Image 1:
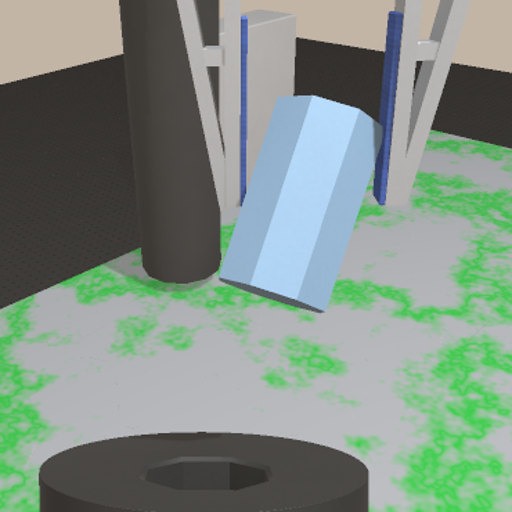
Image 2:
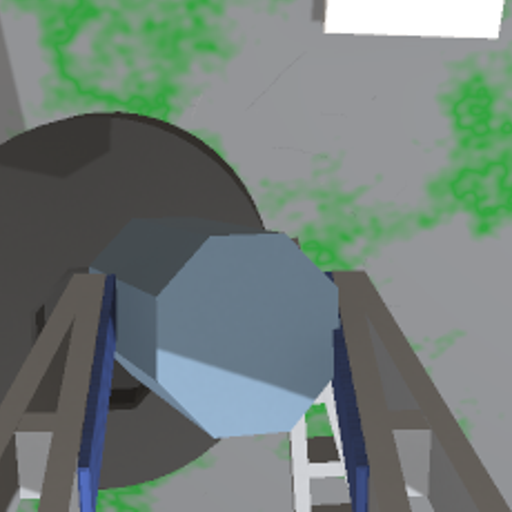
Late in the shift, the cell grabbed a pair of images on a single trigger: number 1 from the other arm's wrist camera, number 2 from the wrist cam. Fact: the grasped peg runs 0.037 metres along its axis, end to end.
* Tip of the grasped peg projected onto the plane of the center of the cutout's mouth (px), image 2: (172,258)
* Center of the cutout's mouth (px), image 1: (206,471)
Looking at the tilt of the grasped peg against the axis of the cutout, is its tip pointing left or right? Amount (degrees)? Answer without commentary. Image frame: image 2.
Left, 18.1°
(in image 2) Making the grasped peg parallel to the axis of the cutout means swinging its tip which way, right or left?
Right
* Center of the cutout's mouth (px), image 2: (101,338)
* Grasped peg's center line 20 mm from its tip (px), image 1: (302,199)
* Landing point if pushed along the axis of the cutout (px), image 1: (269,456)
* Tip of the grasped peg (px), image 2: (163,295)
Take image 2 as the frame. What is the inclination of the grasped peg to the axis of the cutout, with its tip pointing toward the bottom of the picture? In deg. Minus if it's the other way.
3.7
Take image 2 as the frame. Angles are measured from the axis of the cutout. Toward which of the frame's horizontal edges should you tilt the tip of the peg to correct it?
Toward the top edge
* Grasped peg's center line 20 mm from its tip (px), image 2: (205,313)
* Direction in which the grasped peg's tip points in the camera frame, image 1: [-0.31, 0.95, 0.02]
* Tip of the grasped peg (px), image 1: (270,295)
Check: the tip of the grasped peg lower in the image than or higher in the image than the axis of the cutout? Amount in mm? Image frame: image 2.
Higher, 13 mm
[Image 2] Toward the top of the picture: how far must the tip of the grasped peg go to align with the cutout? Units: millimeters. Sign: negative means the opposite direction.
-13
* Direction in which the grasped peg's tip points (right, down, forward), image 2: [-0.28, 0.15, 0.95]
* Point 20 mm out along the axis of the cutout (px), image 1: (206,364)
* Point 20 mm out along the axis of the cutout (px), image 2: (88,368)
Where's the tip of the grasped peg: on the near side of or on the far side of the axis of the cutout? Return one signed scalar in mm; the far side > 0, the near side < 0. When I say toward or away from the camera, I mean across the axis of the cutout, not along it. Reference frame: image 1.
13
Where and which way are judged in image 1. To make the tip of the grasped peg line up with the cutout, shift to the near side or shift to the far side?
Near side
